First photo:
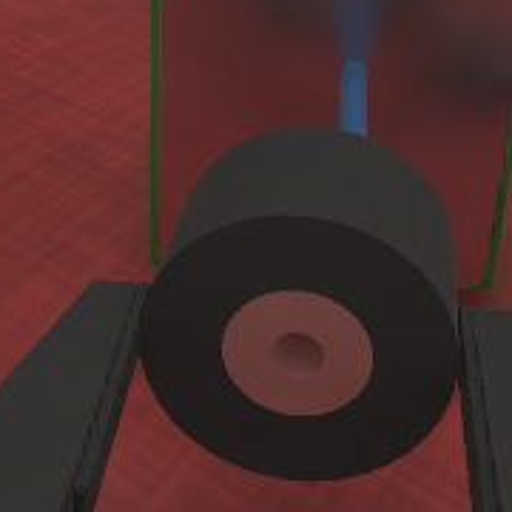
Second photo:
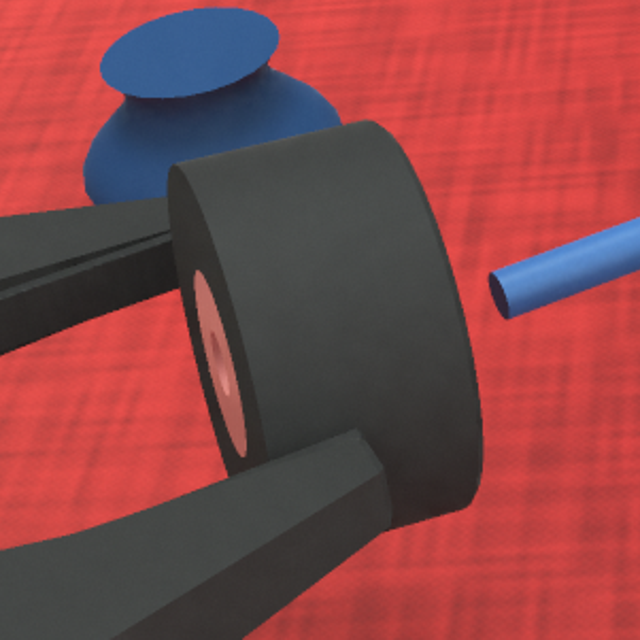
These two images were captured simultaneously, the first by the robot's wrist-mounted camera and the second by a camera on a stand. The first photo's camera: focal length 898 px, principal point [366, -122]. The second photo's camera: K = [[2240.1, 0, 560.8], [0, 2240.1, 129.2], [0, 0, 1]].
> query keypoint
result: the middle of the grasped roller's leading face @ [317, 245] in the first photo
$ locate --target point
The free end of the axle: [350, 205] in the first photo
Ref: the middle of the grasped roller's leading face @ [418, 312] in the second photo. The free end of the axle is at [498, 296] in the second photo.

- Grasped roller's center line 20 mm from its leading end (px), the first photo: [297, 350]
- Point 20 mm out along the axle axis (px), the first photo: [347, 307]
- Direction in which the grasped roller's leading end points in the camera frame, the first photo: [0.07, -0.27, 0.96]
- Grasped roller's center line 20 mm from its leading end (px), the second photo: [227, 361]
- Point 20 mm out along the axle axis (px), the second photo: [314, 365]
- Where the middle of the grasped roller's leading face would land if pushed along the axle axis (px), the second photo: [482, 288]
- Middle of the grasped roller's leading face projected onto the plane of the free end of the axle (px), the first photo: [319, 212]
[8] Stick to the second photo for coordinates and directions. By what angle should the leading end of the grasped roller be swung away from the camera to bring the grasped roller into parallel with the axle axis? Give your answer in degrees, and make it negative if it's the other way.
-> 1
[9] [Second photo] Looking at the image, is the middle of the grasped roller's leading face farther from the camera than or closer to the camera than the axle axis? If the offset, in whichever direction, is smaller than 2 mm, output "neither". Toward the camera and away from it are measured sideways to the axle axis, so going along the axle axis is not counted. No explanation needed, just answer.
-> Farther
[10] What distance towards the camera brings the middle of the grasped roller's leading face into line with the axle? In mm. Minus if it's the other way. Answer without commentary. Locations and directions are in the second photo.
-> 4.8
